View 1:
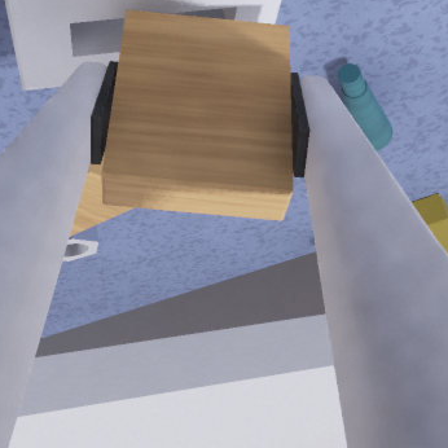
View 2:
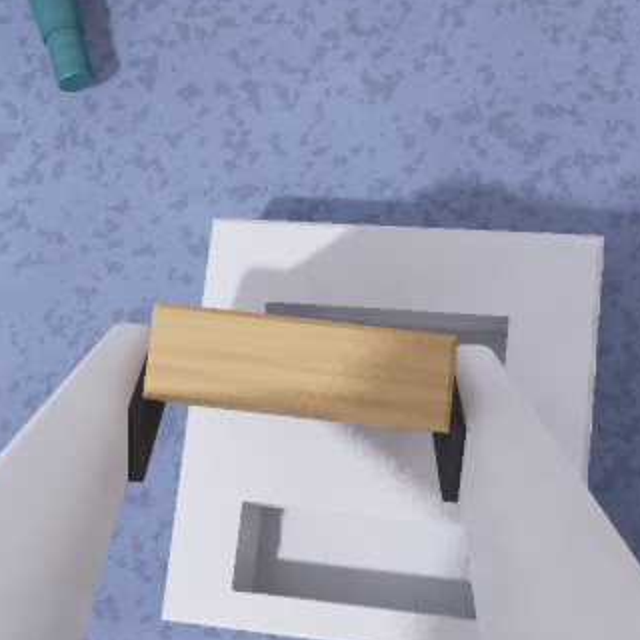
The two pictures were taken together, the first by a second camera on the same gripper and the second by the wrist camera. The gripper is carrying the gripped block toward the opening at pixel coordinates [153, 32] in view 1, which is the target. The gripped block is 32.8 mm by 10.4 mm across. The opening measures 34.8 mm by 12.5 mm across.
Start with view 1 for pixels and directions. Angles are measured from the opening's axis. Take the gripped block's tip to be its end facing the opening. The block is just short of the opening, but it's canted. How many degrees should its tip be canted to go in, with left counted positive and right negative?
+12°
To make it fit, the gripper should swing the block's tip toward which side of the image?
Left
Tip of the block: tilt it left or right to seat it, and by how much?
Left by 12°
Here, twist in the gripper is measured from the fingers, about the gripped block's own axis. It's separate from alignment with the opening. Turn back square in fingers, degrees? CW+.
-3°
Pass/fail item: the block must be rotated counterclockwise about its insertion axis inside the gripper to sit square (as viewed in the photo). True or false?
True
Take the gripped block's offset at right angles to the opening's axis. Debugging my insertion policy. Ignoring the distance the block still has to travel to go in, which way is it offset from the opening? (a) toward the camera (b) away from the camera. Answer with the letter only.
a
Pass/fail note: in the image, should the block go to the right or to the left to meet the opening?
To the left
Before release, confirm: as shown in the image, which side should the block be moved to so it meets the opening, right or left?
Left
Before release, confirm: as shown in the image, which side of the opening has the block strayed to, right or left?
Right
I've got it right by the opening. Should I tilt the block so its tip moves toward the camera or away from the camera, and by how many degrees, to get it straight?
Tip toward the camera, 9°
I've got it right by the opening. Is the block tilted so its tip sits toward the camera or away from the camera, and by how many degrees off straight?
Tip away from the camera, 9°
